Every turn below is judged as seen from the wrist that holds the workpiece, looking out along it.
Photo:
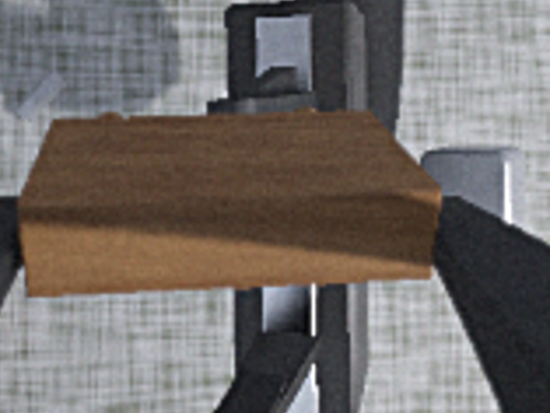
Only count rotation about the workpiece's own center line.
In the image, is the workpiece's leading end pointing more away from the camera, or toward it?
away
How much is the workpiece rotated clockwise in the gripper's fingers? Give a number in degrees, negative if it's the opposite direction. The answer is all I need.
0
